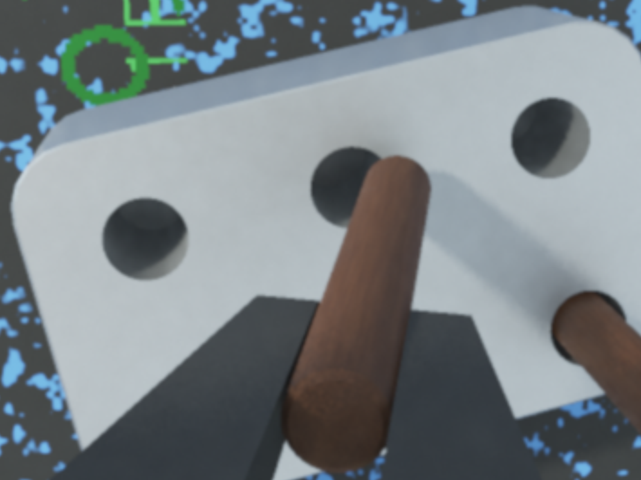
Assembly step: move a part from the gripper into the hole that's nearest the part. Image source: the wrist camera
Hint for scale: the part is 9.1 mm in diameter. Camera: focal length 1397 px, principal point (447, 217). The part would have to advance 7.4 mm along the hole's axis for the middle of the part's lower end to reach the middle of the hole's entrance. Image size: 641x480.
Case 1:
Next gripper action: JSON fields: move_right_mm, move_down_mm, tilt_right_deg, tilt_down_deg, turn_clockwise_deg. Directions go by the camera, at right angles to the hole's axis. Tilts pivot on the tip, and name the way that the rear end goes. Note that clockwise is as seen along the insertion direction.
{"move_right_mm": -5.5, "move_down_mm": 1.4, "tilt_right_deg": 12, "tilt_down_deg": -3, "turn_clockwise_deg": 0}
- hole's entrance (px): (352, 187)
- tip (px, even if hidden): (398, 186)
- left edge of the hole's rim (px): (310, 189)
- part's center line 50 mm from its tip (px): (367, 304)
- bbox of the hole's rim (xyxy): [310, 146, 393, 228]
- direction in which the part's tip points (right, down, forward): [0.03, -0.26, 0.97]
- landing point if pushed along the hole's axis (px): (390, 177)
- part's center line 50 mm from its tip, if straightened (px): (469, 277)
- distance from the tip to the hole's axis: 5.6 mm
